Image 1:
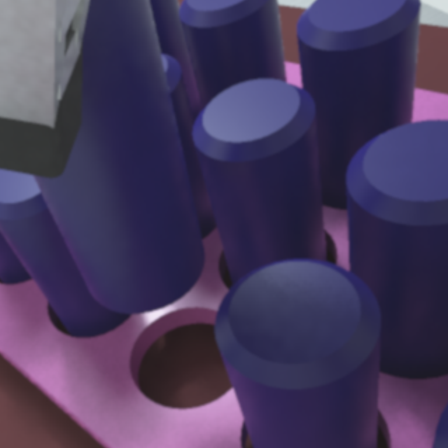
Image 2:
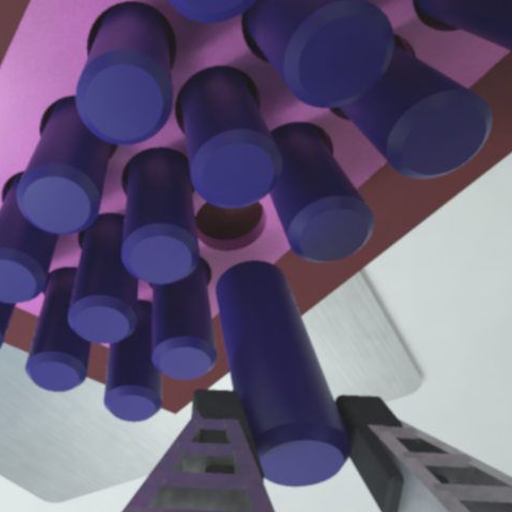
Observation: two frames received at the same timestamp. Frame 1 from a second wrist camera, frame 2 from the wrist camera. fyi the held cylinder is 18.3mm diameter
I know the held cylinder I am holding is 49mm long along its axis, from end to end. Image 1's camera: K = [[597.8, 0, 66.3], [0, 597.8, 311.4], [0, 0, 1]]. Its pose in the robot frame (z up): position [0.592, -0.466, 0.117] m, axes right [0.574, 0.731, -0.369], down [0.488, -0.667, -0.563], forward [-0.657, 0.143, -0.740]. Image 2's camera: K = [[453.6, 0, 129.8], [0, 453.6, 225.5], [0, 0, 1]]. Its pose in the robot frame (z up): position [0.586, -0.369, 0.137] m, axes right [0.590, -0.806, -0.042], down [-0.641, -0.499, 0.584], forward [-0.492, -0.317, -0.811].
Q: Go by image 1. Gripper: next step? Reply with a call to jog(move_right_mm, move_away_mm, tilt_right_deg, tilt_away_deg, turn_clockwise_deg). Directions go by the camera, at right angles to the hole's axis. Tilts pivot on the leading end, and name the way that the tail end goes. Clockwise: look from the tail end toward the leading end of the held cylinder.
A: jog(0.5, 1.3, -3, 2, 0)

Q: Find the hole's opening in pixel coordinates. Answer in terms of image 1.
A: (186, 355)

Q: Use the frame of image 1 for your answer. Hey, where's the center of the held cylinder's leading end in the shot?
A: (146, 272)

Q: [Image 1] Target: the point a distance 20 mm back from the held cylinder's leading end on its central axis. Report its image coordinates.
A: (112, 176)

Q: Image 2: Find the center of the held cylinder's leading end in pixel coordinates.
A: (249, 283)

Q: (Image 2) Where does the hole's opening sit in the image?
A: (230, 223)

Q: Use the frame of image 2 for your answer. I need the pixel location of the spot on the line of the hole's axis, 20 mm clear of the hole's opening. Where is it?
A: (239, 264)

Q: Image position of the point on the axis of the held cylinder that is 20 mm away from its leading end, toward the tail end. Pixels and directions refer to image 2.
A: (265, 340)

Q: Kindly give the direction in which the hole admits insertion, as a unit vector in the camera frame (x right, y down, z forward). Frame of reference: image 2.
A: [0.04, -0.58, 0.81]

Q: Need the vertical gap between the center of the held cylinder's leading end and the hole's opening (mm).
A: 27.6

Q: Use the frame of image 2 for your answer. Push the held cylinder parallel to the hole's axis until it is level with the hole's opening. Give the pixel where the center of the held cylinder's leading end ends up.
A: (234, 222)

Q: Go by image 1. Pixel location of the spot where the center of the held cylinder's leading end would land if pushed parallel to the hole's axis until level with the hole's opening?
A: (186, 361)
